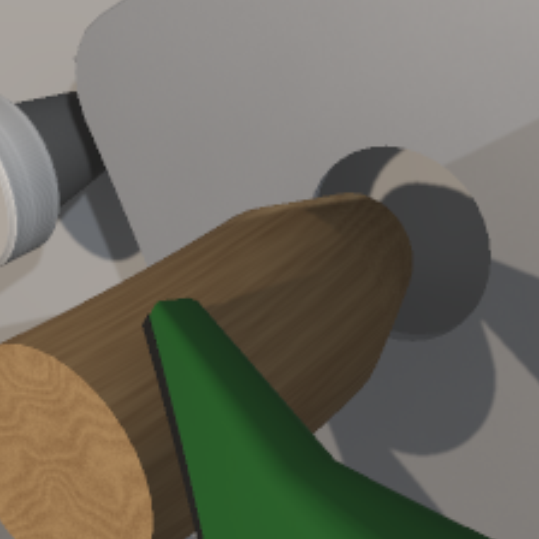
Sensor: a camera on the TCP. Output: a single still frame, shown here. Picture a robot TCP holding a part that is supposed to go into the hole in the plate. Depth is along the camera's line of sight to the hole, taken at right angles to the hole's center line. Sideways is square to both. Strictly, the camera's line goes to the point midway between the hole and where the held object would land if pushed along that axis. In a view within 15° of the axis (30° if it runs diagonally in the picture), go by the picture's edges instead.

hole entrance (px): (394, 247)
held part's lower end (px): (354, 256)
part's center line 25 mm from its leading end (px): (239, 346)
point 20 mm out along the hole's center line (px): (306, 329)
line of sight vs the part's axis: 39 degrees
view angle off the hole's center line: 41 degrees
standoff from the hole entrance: 2 mm
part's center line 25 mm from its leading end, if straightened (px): (233, 358)
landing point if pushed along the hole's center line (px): (363, 247)

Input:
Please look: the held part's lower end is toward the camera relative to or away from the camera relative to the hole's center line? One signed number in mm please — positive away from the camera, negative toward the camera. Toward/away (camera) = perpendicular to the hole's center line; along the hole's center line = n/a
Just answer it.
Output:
4

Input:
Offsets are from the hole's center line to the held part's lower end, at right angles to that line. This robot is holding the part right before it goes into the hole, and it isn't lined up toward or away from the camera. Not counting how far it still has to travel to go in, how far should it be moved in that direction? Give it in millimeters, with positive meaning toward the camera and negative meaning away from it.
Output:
+4 mm

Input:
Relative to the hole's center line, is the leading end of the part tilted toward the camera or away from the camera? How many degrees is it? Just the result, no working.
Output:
away, 4 degrees

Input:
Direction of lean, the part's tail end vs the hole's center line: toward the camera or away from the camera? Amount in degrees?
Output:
toward, 4 degrees
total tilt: 4 degrees
